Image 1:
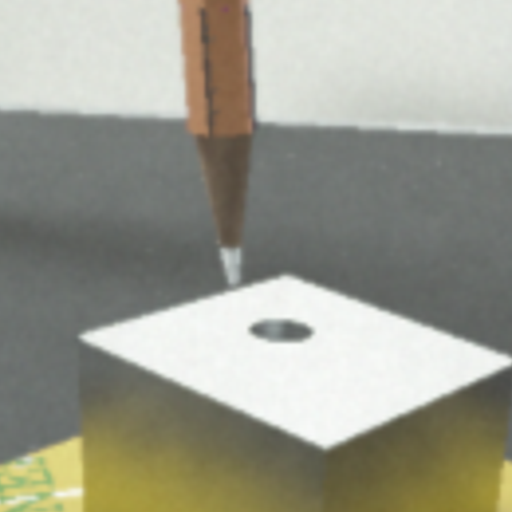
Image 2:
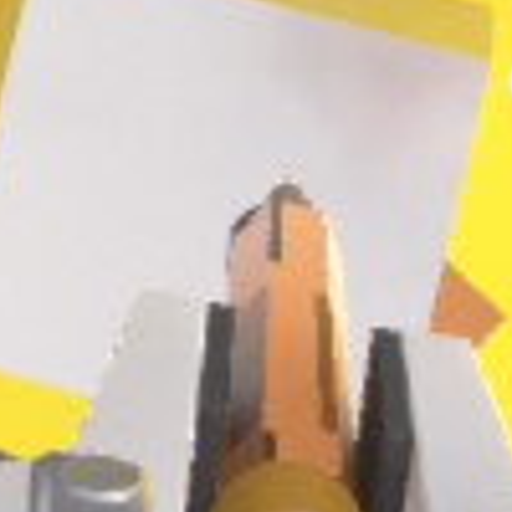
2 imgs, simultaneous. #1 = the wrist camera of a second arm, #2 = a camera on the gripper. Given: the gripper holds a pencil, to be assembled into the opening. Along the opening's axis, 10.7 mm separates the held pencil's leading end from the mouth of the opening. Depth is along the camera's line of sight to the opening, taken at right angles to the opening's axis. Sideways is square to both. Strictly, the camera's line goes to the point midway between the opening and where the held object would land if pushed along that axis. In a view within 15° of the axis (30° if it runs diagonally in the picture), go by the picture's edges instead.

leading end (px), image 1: (233, 284)
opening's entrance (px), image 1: (281, 330)
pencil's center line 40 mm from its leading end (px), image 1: (215, 16)
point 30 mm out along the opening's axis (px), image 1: (289, 152)
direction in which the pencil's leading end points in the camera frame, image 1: [-0.02, 0.92, 0.39]
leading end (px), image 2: (287, 179)
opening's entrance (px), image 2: (273, 254)
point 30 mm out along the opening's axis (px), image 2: (237, 352)
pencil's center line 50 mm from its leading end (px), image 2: (286, 357)
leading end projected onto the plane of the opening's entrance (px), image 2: (297, 153)
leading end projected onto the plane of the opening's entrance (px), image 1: (232, 347)

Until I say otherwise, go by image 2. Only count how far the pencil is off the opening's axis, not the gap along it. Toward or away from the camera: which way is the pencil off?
Toward the camera

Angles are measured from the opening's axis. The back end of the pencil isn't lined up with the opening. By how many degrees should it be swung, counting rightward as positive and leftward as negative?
-6°

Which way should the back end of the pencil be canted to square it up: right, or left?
It should be canted left.

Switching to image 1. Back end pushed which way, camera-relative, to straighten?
Toward the camera.

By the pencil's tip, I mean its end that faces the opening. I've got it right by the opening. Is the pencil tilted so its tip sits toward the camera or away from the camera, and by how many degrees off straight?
Tip toward the camera, 4°
